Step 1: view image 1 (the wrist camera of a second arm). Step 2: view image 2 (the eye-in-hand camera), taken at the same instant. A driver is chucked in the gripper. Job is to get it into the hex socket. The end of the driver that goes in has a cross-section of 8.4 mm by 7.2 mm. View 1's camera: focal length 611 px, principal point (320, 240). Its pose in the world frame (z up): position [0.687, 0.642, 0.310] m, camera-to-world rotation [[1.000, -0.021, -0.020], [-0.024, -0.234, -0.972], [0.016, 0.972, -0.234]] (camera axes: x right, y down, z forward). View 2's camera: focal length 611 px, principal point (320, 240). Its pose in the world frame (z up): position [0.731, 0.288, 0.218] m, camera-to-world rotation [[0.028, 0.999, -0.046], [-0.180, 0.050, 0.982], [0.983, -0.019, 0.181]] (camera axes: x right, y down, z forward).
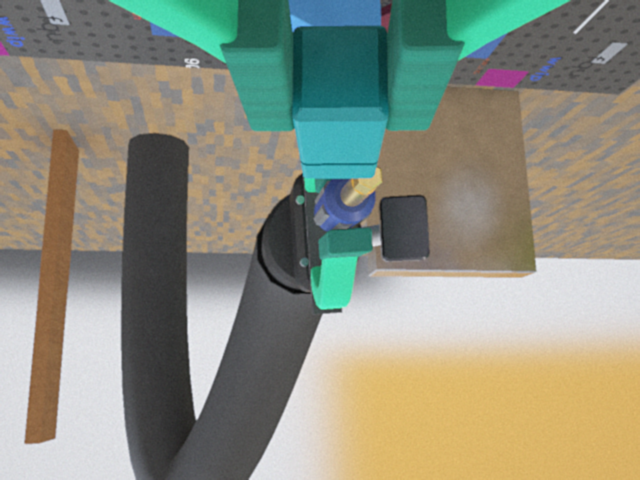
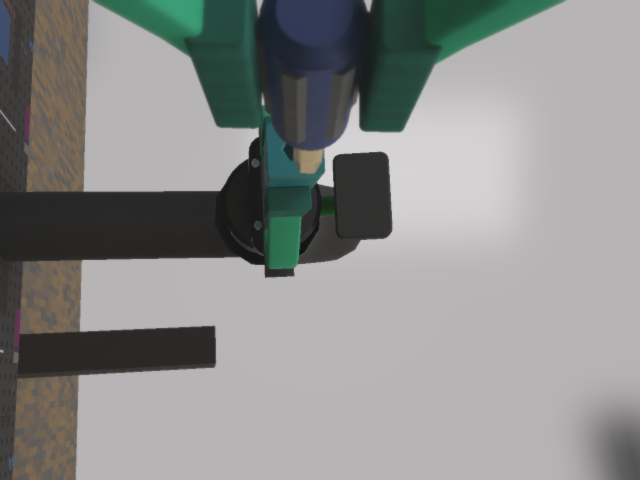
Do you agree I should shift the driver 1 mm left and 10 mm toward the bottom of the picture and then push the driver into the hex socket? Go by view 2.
Not yet. That move goes the wrong way. Tilt the driver's back end 5 degrees right and 7 degrees toward the bottom of the picture, pivoting on its tip. Twist it 4 degrees counterclockwise, as seen from its back end. Shift the driver 1 mm left and 10 mm toward the top of the picture. Then slide it straight in.
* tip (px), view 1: (370, 175)
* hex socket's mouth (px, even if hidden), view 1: (338, 141)
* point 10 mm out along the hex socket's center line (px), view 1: (338, 153)
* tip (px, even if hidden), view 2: (307, 162)
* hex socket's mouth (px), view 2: (296, 148)
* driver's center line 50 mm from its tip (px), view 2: (310, 93)
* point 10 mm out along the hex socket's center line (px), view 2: (298, 142)
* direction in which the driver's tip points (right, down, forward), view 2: [-0.03, 0.17, 0.98]
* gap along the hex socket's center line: 29 mm
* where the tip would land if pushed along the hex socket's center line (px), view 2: (299, 176)
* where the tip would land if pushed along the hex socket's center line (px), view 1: (377, 143)
